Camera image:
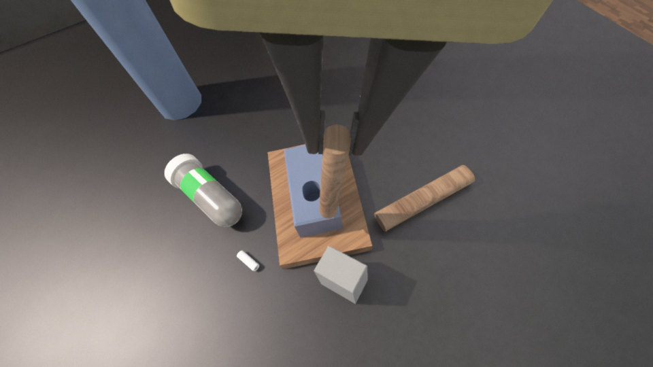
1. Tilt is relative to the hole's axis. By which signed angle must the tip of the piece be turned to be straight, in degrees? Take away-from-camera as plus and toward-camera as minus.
-5°
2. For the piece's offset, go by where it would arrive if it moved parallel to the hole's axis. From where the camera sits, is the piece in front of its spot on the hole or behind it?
in front
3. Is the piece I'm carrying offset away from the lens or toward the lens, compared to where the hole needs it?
It's offset toward the lens.
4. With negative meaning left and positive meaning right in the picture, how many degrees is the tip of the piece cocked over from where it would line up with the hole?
-8°
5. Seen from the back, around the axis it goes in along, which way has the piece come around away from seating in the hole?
Clockwise
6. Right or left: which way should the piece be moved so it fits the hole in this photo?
left
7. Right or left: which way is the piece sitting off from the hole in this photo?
right
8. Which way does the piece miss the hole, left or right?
right
